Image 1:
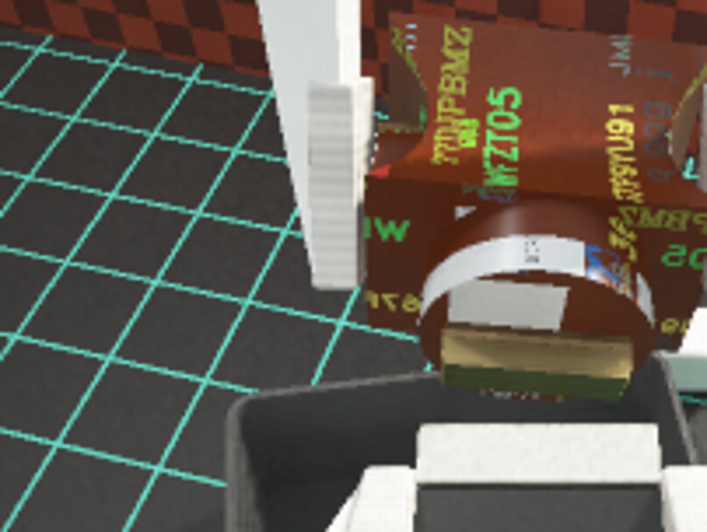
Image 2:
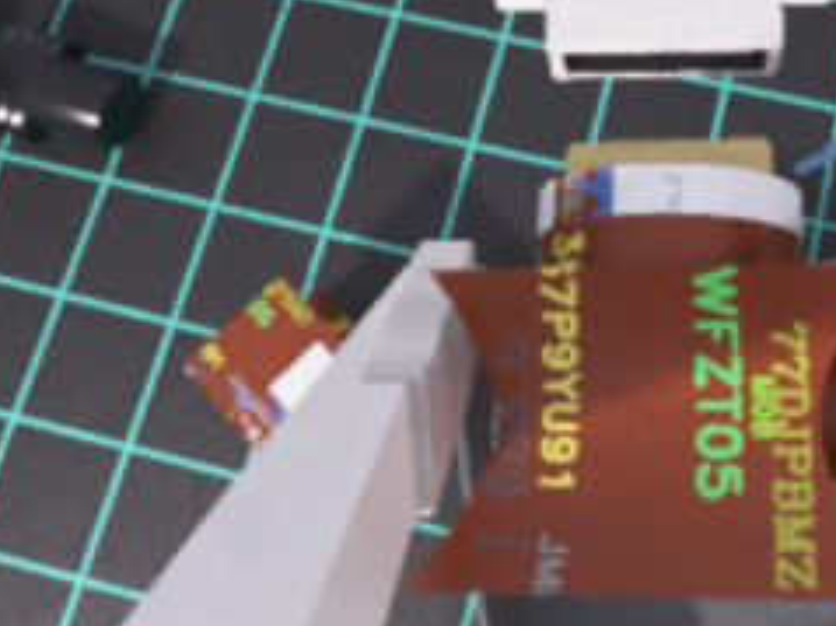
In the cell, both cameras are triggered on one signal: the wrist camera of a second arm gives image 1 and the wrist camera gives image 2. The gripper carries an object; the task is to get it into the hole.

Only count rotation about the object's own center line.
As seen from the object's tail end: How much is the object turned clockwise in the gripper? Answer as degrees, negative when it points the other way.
-7

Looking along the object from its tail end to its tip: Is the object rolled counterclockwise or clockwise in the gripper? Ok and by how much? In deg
7° counterclockwise

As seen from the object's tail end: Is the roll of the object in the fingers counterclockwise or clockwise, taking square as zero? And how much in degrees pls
7° counterclockwise
